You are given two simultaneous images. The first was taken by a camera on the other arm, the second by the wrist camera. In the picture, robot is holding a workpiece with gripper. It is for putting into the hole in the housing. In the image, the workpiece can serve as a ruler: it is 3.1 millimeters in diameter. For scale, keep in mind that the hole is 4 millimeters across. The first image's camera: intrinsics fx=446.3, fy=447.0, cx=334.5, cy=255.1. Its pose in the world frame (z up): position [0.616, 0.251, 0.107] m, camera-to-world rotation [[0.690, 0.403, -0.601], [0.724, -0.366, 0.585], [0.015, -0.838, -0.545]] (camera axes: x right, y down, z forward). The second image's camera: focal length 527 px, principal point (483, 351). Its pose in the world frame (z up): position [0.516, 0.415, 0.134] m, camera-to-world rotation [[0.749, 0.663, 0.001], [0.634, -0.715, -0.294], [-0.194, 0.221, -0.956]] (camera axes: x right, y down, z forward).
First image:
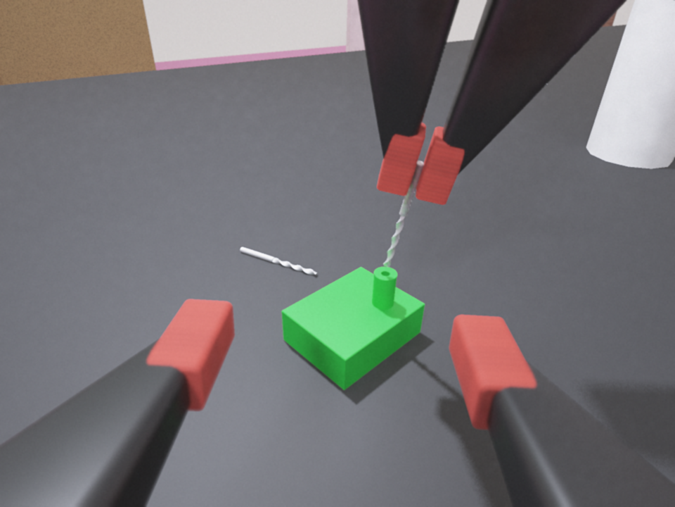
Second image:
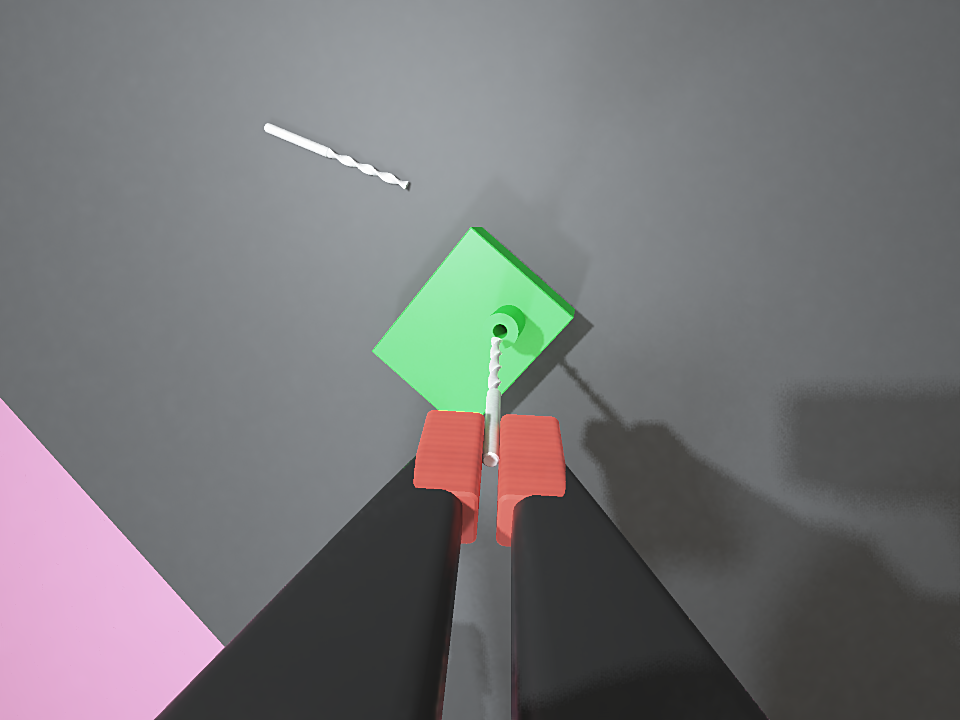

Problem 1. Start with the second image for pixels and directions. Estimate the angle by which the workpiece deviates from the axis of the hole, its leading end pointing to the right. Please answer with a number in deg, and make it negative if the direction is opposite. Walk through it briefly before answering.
Leading end at (497, 339)
50 mm back along its center line: (491, 450)
If it were straight, that would be at (448, 396)
The difference has a component of 40.0 px to the right
At about 5.51 px/mm, that's 40.0 / 5.51 = 7.3 mm
Its back end leans asin(7.3 / 50) = 8° that way, so its leading end points to the left
Final answer: -8

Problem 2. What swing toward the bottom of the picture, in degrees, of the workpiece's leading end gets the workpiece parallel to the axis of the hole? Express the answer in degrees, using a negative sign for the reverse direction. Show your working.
Leading end at (497, 339)
50 mm back along its center line: (491, 450)
If it were straight, that would be at (448, 396)
The difference has a component of 54.4 px toward the bottom of the picture
At about 5.31 px/mm, that's 54.4 / 5.31 = 10.2 mm
Its back end leans asin(10.2 / 50) = 12° that way, so its leading end points toward the top of the picture
Final answer: 12

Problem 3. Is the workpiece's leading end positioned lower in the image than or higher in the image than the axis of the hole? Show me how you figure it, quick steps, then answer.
Leading end at (497, 339), hole at (500, 331)
Gap along the axis ≈ 5.1 mm
Pushed straight in, it lands at (500, 336)
Its miss has a component of 4.7 px toward the bottom of the picture
Scale that way ≈ 3.57 px/mm
Offset = 4.7 / 3.57 = 1.3 mm
Final answer: lower

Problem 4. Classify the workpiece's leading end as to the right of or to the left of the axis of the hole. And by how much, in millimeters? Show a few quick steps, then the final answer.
Leading end at (497, 339), hole at (500, 331)
Gap along the axis ≈ 5.1 mm
Pushed straight in, it lands at (500, 336)
Its miss has a component of 0.2 px to the right
Scale that way ≈ 3.59 px/mm
Offset = 0.2 / 3.59 = 0.1 mm
Final answer: right, 0.1 mm
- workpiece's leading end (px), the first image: (386, 265)
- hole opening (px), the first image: (385, 273)
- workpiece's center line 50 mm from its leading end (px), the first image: (417, 170)
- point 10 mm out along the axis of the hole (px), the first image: (387, 254)
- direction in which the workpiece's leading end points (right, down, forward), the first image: [-0.14, 0.69, 0.71]
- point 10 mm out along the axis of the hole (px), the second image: (493, 338)
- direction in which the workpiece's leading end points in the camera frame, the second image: [0.05, -0.42, 0.91]
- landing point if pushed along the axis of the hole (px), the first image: (385, 275)
